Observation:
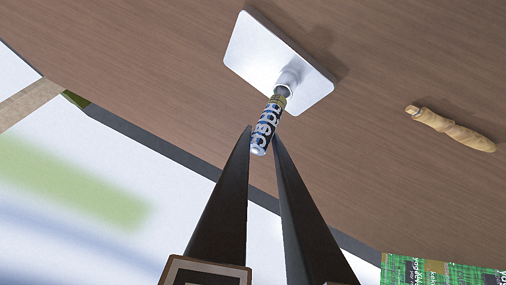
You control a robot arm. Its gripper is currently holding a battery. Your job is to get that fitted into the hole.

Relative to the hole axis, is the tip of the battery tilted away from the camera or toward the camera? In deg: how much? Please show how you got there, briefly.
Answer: Tip at (278, 100)
50 mm back along its center line: (255, 149)
If it were straight, that would be at (252, 149)
The difference has a component of 0.9 px toward the camera
At about 0.65 px/mm, that's 0.9 / 0.65 = 1.4 mm
Its rear end leans asin(1.4 / 50) = 2° that way, so its tip points away from the camera
Answer: Away, 2 deg

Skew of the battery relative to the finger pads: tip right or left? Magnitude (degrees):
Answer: Right, 13 deg

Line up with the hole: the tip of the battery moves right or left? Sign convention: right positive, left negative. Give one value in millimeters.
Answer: -0.6

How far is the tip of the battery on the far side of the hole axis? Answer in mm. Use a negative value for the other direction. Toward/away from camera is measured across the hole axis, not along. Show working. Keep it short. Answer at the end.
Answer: Tip at (278, 100), hole at (282, 92)
Gap along the axis ≈ 21.8 mm
Pushed straight in, it lands at (287, 84)
Its miss has a component of 10.2 px toward the camera
Scale that way ≈ 0.87 px/mm
Offset = 10.2 / 0.87 = 11.7 mm
Answer: -11.7

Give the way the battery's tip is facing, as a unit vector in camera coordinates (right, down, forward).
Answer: [0.38, -0.78, 0.50]

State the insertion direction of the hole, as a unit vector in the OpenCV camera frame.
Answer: [0.41, -0.78, 0.47]

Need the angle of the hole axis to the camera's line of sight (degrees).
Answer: 44 deg
